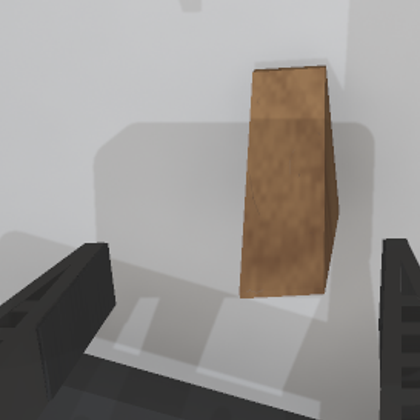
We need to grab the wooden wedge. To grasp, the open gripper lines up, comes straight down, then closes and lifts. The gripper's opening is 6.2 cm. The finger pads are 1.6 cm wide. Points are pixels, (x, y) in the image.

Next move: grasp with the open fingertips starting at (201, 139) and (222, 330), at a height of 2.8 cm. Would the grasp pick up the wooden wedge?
No
